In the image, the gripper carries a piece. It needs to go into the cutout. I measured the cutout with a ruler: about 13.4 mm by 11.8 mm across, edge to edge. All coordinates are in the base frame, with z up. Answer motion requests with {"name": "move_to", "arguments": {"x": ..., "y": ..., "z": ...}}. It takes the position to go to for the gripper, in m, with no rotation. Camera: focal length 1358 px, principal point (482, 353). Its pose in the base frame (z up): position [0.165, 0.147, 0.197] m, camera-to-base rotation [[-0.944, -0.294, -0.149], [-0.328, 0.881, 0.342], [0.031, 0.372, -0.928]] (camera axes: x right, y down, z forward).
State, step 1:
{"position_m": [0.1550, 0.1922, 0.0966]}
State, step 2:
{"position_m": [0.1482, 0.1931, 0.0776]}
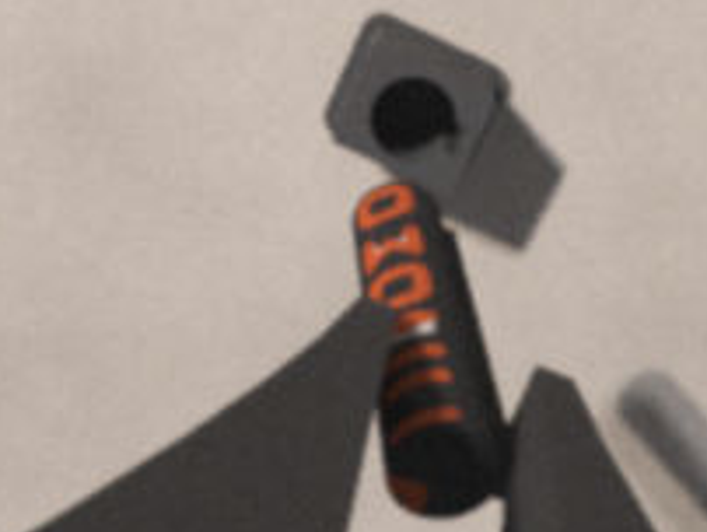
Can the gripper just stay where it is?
{"name": "move_to", "arguments": {"x": 0.1482, "y": 0.1931, "z": 0.0776}}

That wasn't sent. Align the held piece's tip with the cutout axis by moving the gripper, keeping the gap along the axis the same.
{"name": "move_to", "arguments": {"x": 0.1484, "y": 0.1878, "z": 0.0776}}
